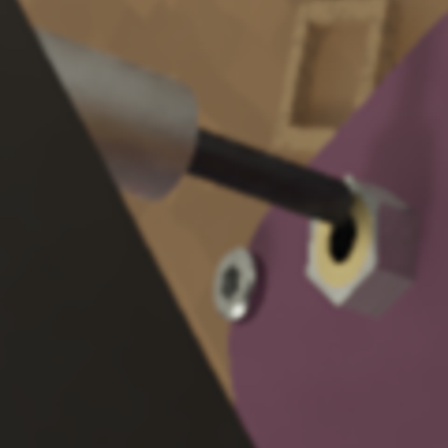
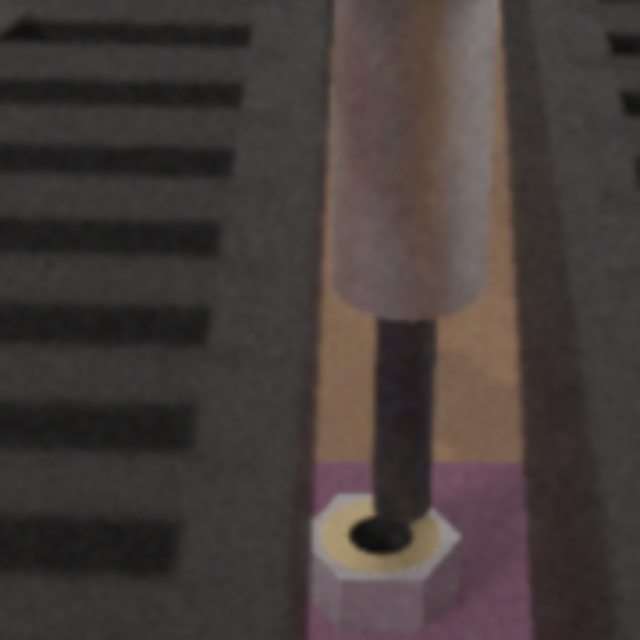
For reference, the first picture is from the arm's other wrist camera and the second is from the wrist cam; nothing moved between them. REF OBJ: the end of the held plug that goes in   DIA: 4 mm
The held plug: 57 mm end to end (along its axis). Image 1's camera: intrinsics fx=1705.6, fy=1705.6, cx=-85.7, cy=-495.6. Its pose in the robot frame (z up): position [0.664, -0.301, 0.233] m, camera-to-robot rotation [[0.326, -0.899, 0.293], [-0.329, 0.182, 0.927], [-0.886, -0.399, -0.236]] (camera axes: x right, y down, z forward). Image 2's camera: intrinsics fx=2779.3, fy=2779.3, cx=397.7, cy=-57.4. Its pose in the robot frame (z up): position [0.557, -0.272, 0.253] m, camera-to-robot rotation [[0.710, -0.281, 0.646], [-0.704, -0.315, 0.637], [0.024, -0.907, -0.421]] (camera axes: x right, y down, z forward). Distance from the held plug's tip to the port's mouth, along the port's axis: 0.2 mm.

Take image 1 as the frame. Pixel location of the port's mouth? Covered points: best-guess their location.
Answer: [342, 238]

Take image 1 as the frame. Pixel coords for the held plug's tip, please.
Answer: [344, 205]

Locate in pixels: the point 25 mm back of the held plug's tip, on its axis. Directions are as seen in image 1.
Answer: [92, 113]

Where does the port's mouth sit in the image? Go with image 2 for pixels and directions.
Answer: [380, 535]

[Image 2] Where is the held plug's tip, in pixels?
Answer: [400, 512]

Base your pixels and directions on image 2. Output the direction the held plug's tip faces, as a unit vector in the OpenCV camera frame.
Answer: [-0.02, 0.91, 0.42]

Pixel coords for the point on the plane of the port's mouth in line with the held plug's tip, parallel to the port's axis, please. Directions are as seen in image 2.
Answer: [400, 514]

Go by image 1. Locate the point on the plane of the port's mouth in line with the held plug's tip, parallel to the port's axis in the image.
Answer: [345, 206]

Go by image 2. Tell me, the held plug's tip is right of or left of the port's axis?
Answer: Right

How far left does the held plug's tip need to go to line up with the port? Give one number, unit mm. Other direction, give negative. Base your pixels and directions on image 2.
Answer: 1

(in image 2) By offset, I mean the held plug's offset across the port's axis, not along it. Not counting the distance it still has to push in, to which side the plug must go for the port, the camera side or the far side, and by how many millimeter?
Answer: To the camera side, 2 mm.

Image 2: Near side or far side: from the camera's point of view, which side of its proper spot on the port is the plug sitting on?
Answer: Far side

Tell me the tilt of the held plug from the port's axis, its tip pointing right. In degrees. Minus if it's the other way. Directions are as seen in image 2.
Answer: 0
